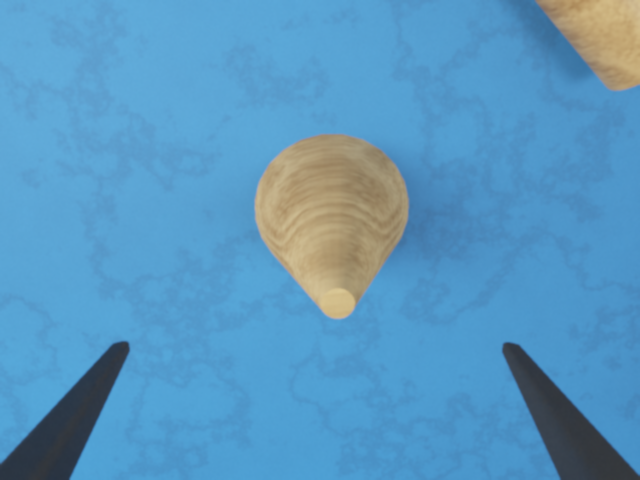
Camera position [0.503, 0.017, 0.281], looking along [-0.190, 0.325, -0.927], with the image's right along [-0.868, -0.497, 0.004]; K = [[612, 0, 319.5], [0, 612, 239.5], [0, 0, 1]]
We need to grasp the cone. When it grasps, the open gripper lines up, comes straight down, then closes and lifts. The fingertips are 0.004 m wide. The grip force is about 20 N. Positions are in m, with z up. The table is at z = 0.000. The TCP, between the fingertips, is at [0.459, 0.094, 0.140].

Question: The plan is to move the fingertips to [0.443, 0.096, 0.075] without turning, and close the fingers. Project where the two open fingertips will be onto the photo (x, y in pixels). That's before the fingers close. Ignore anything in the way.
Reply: [217, 277] and [485, 277]

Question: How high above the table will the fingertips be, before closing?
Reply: 0.075 m

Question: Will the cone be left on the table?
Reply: No

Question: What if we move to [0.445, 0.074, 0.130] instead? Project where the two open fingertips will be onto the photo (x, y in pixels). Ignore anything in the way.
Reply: [215, 295] and [577, 296]
